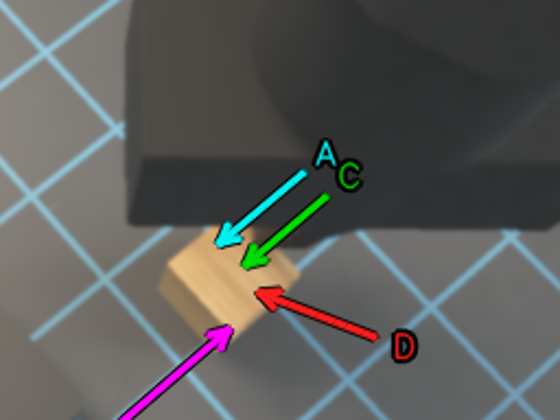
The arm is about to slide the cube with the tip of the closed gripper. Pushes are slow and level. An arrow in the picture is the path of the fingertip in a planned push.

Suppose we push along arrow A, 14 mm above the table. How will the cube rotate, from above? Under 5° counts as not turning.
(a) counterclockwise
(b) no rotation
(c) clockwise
a
